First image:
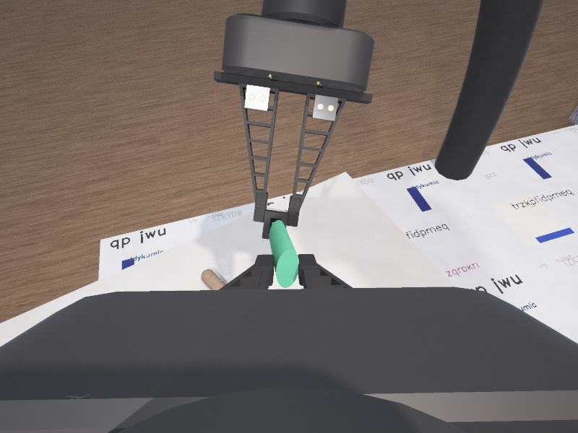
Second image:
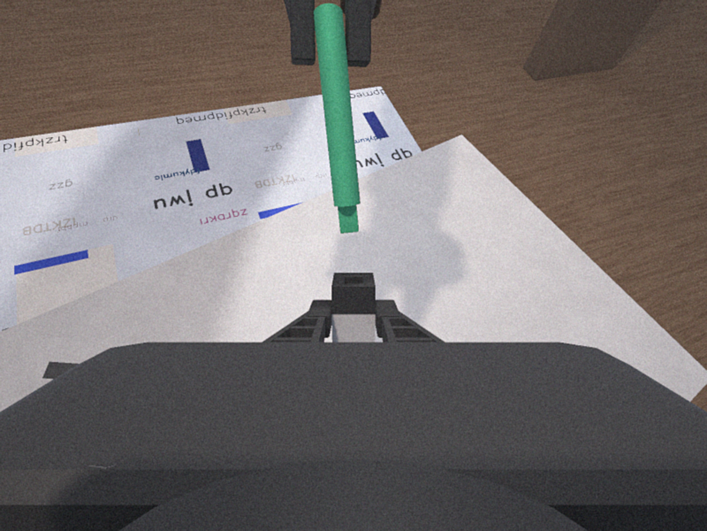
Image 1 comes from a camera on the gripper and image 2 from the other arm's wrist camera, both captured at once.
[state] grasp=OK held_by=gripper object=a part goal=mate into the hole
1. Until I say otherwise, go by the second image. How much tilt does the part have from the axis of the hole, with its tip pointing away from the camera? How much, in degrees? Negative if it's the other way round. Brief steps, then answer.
If it were straight, the part would be seen about 81° from end-on
It's seen about 83° from end-on
Its tail end leans 83 - 81 = 2° away from the camera, so its tip points toward the camera
Final answer: -2
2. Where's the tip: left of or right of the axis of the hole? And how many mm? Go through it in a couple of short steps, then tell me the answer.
Tip at (349, 231), hole at (353, 279)
Gap along the axis ≈ 21.0 mm
Pushed straight in, it lands at (350, 279)
Its miss has a component of 3.5 px left
Scale that way ≈ 2.33 px/mm
Offset = 3.5 / 2.33 = 1.5 mm
Final answer: left, 1.5 mm
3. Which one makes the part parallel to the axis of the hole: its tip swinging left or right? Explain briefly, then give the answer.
Tip at (349, 231)
50 mm back along its center line: (337, 104)
If it were straight, that would be at (349, 103)
The difference has a component of 12.5 px left
At about 2.56 px/mm, that's 12.5 / 2.56 = 4.9 mm
Its tail end leans asin(4.9 / 50) = 6° that way, so its tip points right
Final answer: left
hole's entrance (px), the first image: (274, 226)
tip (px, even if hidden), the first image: (276, 230)
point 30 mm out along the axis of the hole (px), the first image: (273, 233)
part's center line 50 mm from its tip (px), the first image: (282, 250)
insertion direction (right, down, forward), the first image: [-0.01, -0.14, 0.99]
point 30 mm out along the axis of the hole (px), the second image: (353, 209)
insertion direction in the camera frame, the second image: [0.00, 0.97, 0.24]
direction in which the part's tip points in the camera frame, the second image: [0.10, 0.98, 0.20]
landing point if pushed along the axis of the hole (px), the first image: (276, 225)
